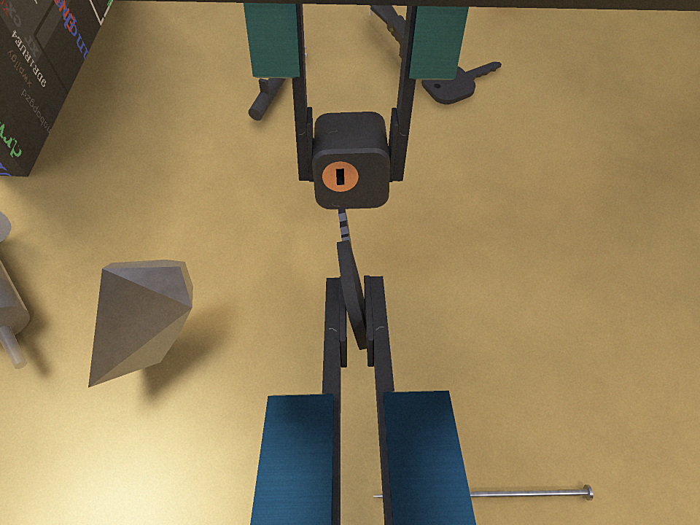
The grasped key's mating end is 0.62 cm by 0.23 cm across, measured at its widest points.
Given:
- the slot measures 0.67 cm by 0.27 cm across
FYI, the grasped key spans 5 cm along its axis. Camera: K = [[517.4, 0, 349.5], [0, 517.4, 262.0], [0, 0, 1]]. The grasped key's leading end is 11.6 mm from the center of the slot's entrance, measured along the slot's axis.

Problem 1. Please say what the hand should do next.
Swing the grasped key's tail end 5 degrees left and 2 degrees towards the camera, pivoting on its tip. Turn it 9 degrees clockwise, as seen from its tail end. Move the grasped key 4.6 mm towards the camera. Then push it straight in.
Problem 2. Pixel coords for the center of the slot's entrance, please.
(340, 176)
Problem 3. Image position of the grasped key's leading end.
(341, 208)
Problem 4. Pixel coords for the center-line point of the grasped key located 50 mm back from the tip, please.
(360, 332)
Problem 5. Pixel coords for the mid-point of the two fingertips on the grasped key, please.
(355, 288)
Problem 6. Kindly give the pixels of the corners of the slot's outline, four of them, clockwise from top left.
(335, 168), (343, 168), (344, 184), (336, 185)
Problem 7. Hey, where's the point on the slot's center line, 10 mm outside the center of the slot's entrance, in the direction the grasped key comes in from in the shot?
(340, 194)
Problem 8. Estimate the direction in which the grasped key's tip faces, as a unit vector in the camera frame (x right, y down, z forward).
[-0.11, -0.72, 0.68]
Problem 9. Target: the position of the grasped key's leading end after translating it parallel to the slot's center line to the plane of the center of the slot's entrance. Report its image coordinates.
(341, 187)
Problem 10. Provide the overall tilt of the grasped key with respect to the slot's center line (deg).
6 degrees
